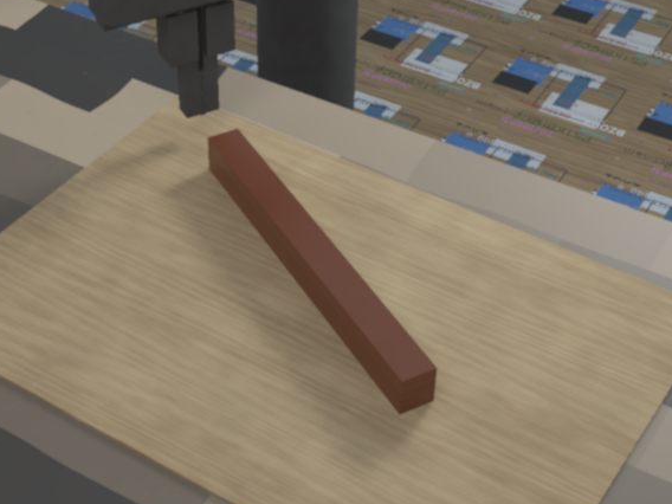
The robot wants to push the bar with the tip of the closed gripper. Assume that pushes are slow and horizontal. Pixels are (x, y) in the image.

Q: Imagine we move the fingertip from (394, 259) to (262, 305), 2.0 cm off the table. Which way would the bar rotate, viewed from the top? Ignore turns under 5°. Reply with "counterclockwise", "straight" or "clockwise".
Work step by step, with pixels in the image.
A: In the image, it goes mostly left.
The center of mass is at (310, 257). Projected to the push's height, it's at (311, 248).
The push's line passes below the center of mass.
Pushing left, below the center of mass, turns it clockwise.
Answer: clockwise
